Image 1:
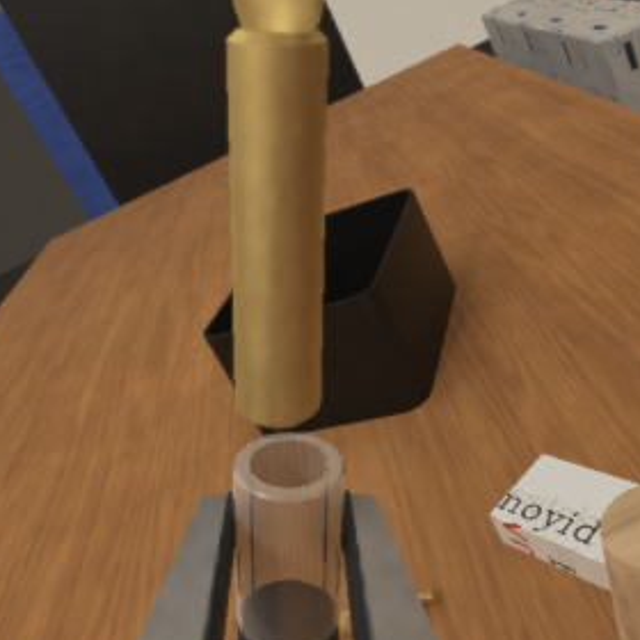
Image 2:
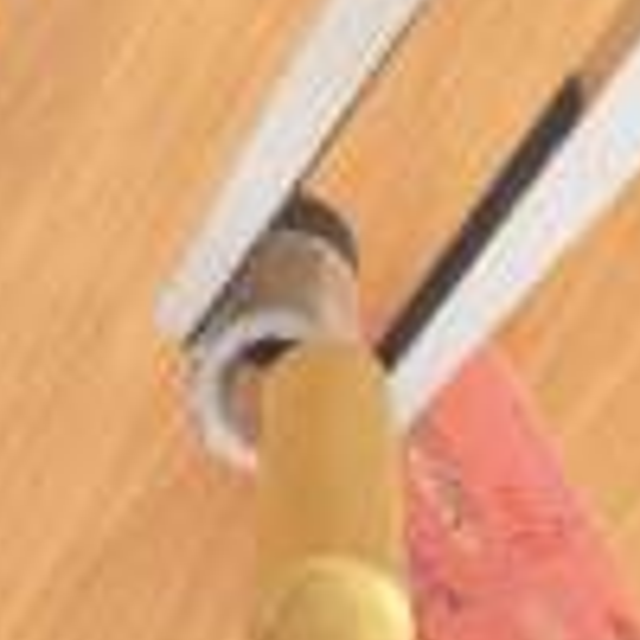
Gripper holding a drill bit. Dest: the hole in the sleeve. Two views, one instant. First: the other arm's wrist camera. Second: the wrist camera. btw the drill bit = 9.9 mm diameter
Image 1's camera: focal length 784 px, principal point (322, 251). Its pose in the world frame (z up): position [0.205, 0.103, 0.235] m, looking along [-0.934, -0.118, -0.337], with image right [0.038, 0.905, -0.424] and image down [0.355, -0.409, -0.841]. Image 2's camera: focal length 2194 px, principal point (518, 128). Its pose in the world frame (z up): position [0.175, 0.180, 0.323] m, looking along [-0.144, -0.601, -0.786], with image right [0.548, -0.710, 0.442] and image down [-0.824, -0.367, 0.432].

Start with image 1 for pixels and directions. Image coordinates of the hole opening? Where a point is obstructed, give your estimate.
(289, 462)
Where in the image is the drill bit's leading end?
(278, 409)
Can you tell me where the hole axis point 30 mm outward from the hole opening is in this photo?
(290, 245)
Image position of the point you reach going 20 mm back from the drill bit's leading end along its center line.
(277, 249)
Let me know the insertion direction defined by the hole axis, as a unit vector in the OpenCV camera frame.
[-0.02, 0.93, 0.35]
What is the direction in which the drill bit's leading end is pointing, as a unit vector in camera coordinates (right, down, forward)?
[-0.02, 0.93, 0.36]
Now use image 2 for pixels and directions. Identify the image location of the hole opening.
(275, 395)
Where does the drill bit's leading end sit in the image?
(328, 393)
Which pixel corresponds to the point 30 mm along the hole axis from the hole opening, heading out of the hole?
(265, 542)
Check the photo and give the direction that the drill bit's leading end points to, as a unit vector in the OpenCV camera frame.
[-0.08, -0.22, 0.97]
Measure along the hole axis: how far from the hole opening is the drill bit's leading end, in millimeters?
11.9 mm
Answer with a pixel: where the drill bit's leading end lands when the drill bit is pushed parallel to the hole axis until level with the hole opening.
(328, 344)
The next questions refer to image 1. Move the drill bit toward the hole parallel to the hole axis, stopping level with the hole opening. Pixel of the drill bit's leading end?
(278, 492)
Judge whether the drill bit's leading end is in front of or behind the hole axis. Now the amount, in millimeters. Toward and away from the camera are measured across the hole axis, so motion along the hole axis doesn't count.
6.0 mm in front
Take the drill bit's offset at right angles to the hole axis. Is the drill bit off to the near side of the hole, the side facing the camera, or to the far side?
near
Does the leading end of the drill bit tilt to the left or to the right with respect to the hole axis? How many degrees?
0 degrees
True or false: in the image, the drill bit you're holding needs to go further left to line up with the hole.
False
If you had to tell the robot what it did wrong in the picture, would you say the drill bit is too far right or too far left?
I'd say it's too far left.
